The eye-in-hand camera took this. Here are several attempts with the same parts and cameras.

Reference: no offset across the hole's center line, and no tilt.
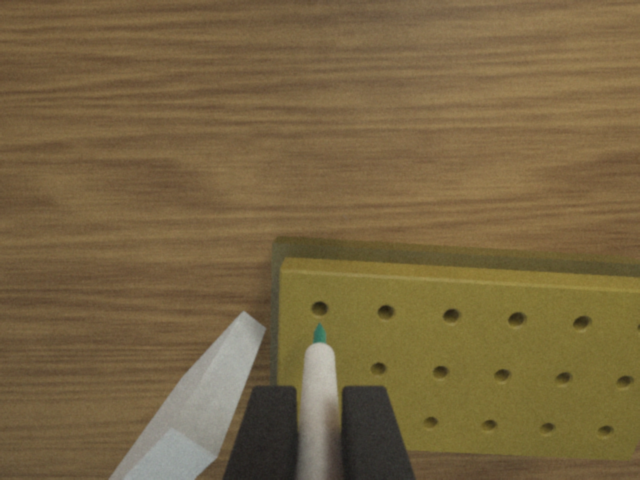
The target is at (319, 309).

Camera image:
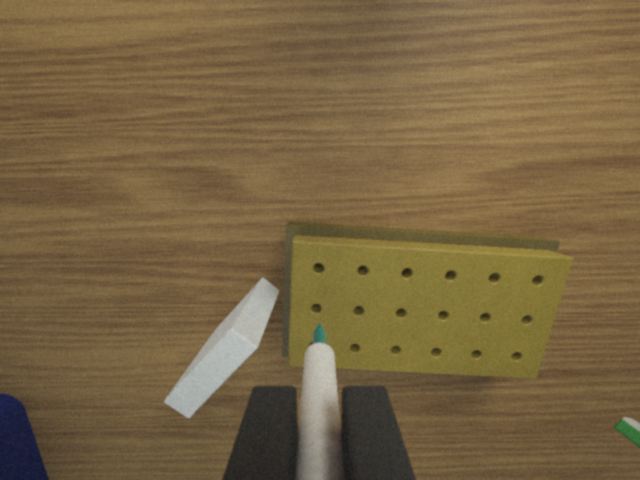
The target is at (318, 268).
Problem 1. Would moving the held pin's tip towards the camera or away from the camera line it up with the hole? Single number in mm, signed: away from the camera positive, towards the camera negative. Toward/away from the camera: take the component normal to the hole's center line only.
0.2
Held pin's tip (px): (319, 323)
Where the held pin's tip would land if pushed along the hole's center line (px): (319, 268)
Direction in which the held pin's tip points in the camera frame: [0.00, -0.22, 0.98]
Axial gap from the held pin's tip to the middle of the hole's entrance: 60.8 mm

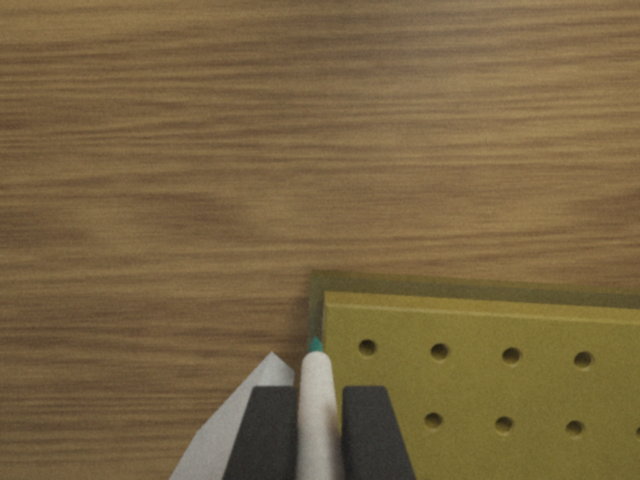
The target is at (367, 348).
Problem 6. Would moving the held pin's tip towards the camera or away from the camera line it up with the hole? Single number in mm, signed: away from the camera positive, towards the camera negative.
8.2
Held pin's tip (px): (315, 337)
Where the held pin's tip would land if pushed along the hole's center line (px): (315, 336)
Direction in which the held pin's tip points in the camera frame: [-0.03, -0.08, 1.00]
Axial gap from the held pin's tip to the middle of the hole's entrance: 0.2 mm

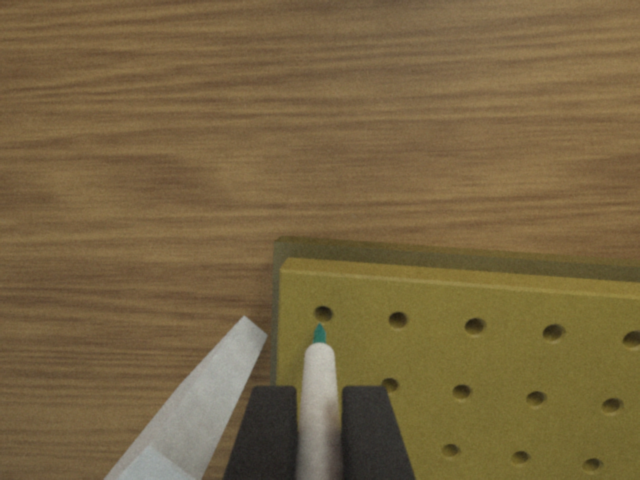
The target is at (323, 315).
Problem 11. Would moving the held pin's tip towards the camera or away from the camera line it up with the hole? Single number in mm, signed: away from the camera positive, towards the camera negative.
-3.2
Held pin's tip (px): (319, 323)
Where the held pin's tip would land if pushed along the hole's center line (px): (319, 322)
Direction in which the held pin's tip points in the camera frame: [0.00, -0.22, 0.98]
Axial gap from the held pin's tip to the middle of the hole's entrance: 0.2 mm
